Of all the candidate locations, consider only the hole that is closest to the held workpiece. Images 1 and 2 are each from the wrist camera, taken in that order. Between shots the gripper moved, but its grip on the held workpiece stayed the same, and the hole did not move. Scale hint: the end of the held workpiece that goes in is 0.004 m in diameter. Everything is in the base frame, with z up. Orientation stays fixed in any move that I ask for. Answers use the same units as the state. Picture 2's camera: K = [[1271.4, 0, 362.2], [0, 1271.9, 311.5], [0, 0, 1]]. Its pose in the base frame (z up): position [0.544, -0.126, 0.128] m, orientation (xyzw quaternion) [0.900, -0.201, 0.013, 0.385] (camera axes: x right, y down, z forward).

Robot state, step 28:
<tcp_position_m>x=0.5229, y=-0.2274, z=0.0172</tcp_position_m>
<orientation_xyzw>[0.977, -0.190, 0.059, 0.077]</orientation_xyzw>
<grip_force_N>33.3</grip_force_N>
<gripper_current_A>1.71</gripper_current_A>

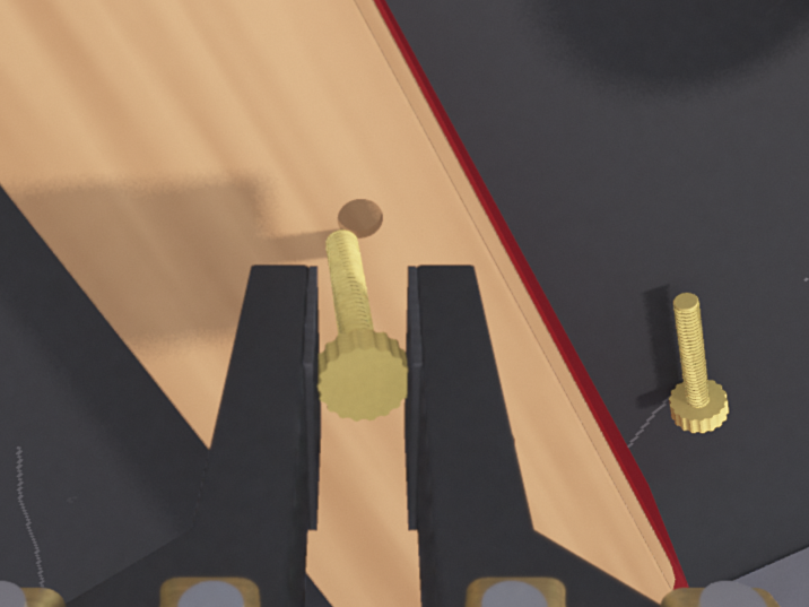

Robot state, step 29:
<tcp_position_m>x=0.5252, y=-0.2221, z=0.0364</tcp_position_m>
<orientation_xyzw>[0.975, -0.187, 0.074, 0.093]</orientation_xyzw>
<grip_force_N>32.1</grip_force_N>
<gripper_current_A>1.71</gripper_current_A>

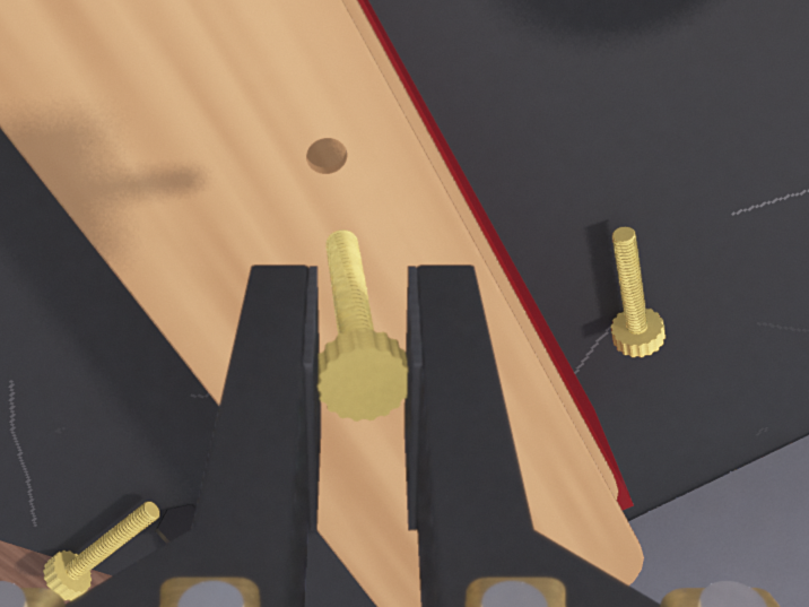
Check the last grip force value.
32.1 N
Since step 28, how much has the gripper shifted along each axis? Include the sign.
x=0.0023, y=0.0053, z=0.0192
